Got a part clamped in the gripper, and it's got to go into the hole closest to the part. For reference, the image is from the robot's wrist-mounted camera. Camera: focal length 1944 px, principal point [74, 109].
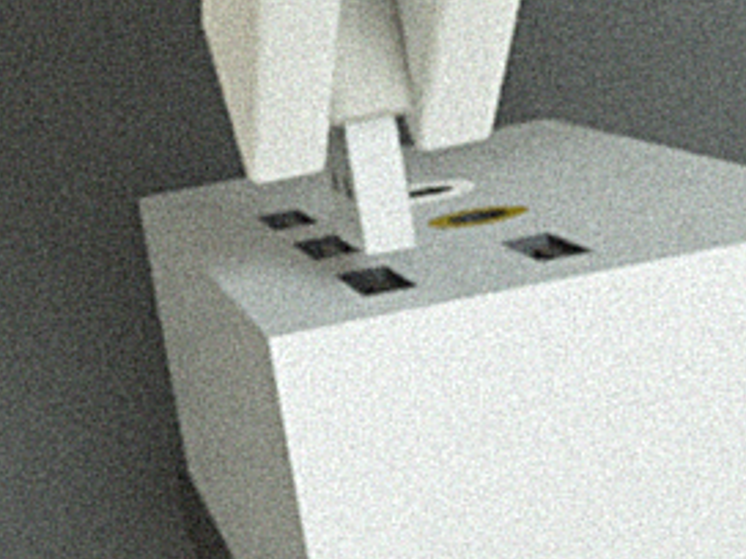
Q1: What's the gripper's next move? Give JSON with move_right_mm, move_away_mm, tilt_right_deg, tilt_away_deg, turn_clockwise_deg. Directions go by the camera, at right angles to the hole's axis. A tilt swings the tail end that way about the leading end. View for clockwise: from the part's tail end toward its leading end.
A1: {"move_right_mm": -0.7, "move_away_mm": 0.2, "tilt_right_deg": 0, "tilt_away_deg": 0, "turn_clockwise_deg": 0}
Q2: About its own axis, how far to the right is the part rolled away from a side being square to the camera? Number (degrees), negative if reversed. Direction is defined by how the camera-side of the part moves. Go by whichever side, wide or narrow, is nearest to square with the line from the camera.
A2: 12
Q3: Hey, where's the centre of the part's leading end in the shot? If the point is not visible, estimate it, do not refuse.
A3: [376, 243]
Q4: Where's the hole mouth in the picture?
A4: [375, 280]
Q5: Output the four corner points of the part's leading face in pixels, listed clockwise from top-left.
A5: [337, 238], [384, 229], [417, 247], [367, 257]
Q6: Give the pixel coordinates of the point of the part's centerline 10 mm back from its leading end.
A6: [357, 134]
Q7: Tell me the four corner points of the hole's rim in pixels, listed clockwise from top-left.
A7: [333, 275], [385, 264], [419, 286], [363, 297]
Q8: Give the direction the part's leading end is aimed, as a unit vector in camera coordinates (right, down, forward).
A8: [0.18, 0.98, 0.09]
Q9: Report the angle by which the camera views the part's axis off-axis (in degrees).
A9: 80
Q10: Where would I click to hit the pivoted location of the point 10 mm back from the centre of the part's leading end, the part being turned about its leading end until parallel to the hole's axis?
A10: [357, 134]
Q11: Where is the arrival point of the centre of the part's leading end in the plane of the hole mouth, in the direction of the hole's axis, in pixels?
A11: [382, 279]
